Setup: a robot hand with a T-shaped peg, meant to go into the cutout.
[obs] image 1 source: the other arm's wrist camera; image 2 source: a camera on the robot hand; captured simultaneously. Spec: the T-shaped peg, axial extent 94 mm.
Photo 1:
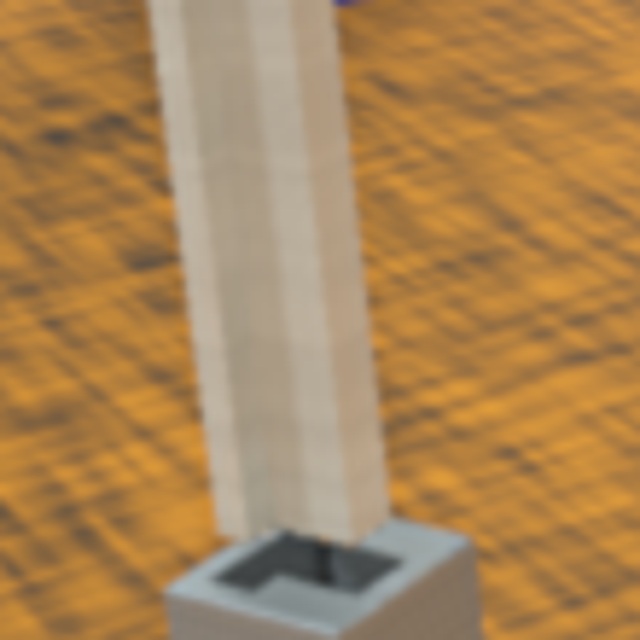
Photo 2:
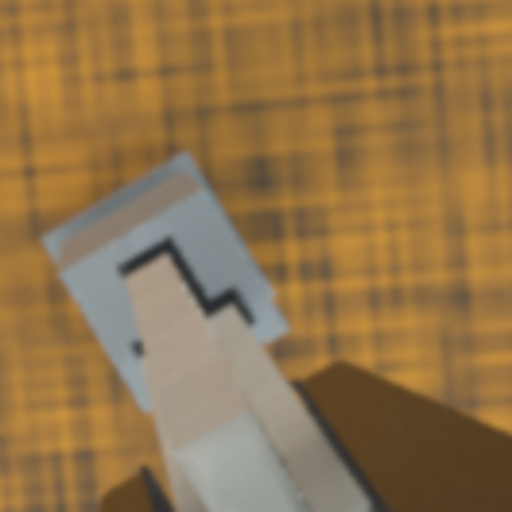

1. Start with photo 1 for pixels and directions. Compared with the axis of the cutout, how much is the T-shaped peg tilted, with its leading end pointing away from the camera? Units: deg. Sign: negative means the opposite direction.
0
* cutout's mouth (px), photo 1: (320, 560)
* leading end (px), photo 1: (318, 526)
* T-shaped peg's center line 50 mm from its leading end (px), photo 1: (261, 51)
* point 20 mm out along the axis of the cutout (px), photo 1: (299, 377)
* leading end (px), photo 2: (172, 310)
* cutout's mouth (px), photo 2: (173, 301)
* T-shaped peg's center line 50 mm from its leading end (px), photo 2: (207, 389)
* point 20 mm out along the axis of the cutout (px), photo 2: (185, 326)
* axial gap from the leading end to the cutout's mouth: 3.4 mm
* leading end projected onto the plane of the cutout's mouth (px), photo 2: (171, 306)
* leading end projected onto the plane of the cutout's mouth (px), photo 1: (321, 557)
